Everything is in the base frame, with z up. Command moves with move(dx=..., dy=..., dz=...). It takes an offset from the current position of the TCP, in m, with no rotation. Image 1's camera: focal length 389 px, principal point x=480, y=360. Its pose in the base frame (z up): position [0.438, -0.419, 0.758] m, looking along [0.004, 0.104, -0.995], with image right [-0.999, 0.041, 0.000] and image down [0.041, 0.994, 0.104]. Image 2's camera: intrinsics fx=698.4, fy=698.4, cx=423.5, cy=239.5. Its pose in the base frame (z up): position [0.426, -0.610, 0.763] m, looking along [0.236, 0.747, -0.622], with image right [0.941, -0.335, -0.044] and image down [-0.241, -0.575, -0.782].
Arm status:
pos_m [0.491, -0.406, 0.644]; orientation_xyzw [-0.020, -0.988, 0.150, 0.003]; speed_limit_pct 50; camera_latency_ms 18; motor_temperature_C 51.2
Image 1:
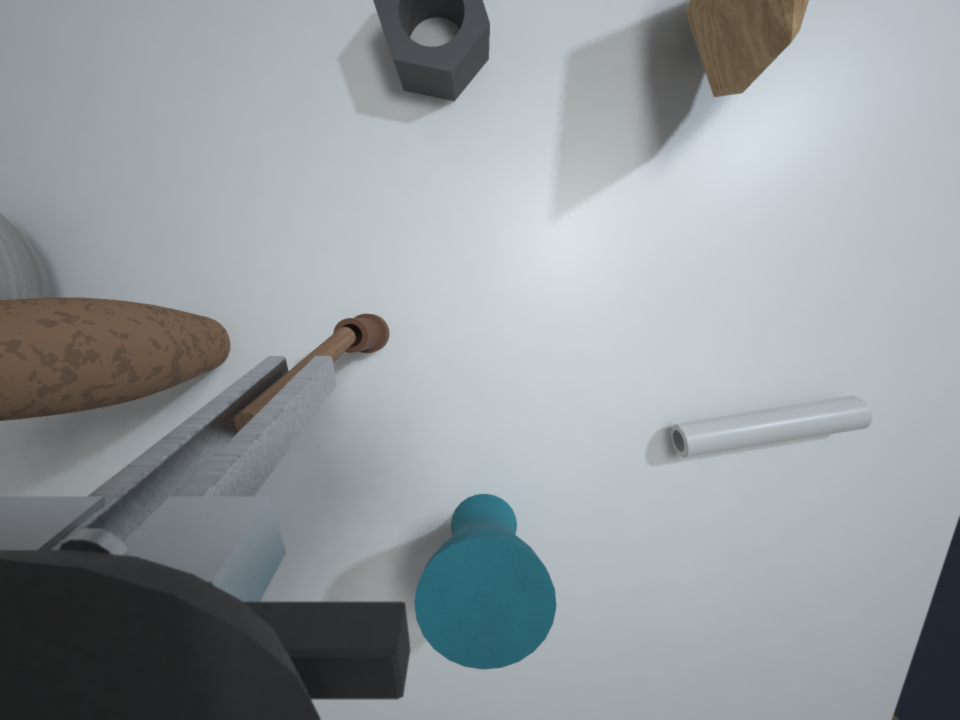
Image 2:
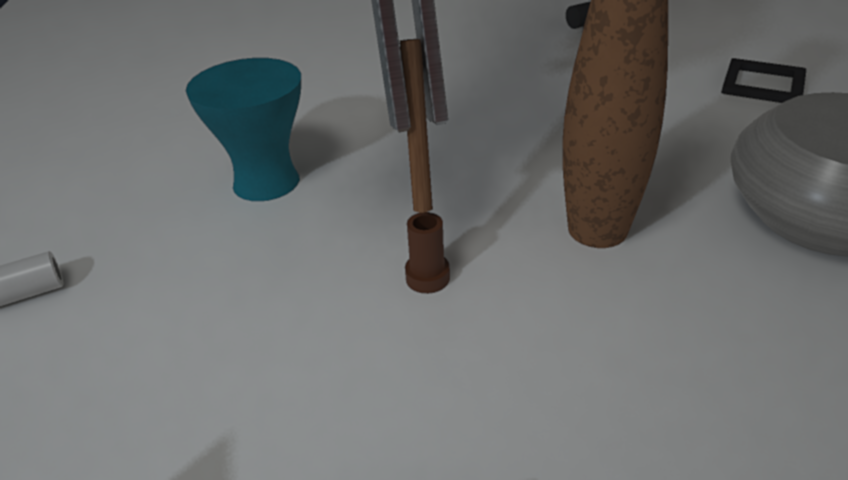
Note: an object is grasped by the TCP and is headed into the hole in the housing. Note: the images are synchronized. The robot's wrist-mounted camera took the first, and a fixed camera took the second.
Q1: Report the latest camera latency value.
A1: 18 ms

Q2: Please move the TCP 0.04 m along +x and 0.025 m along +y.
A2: move(dx=0.040, dy=0.025, dz=0.000)
